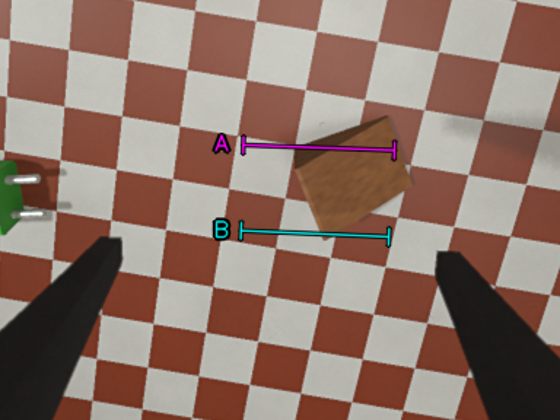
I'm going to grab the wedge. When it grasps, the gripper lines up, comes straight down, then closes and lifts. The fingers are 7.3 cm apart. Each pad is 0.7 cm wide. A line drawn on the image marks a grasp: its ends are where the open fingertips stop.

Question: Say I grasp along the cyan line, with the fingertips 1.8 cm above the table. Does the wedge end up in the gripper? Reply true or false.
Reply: false
